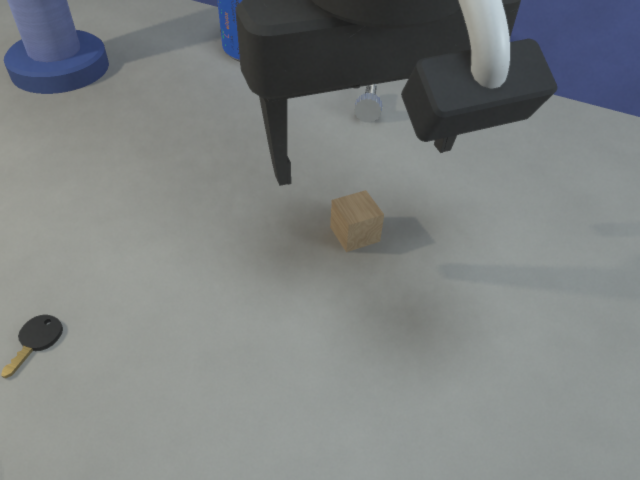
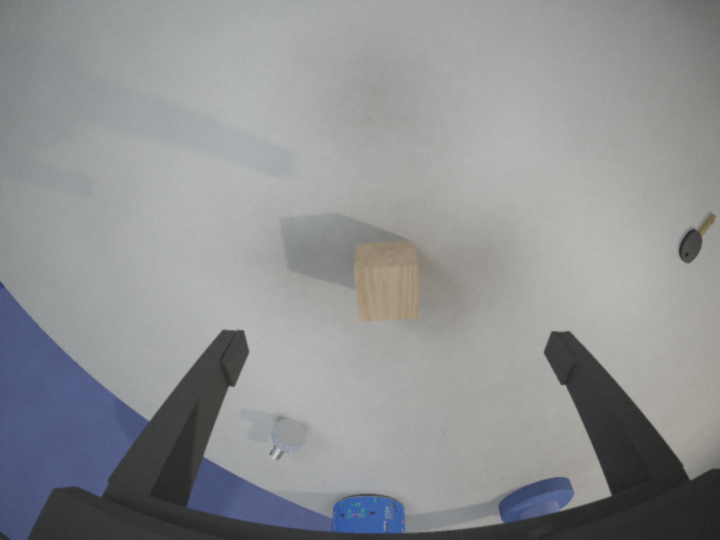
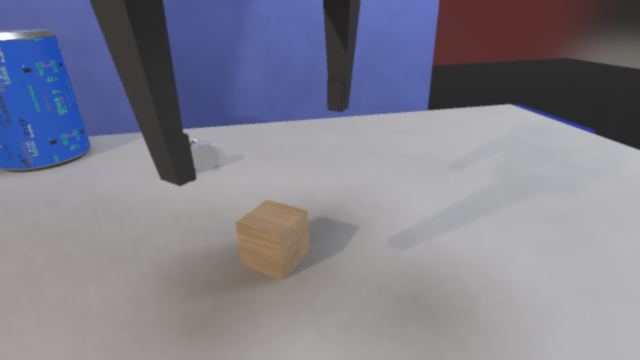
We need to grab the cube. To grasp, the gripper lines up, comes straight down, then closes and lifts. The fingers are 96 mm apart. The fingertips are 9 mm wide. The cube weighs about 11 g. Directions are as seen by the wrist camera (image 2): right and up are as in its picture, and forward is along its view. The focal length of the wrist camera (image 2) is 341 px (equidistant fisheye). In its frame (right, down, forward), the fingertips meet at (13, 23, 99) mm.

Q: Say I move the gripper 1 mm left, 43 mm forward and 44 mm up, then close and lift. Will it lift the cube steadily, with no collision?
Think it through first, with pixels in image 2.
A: Open fingertips: (277, 218) and (496, 222)
Their height above the table: 13 mm
Way in: clear.
Between the pads: nothing. They close 10 mm to the side of it.
Answer: No
